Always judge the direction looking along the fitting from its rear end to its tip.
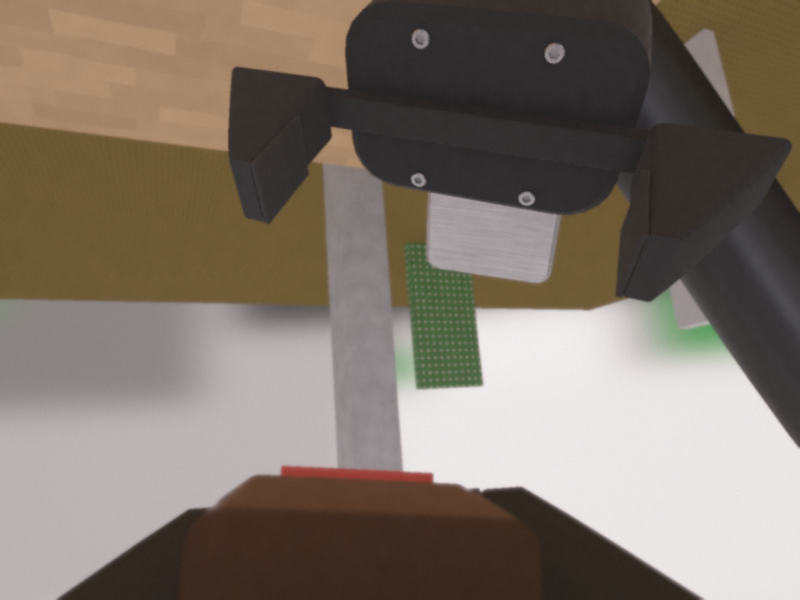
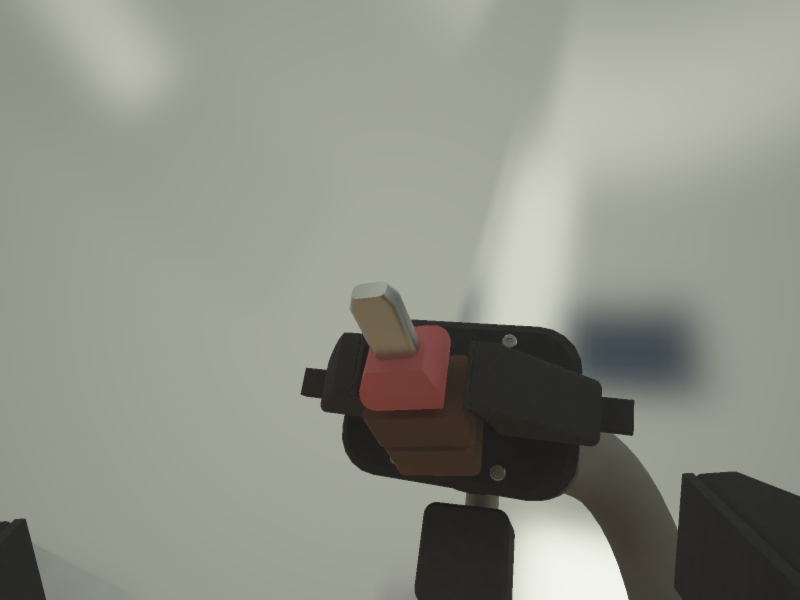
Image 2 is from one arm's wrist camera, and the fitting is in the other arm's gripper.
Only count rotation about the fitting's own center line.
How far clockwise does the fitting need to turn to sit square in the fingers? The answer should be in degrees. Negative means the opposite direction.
-7

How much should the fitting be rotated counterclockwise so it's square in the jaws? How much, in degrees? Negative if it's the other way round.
7

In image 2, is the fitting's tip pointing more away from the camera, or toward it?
toward

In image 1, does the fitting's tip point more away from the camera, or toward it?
away
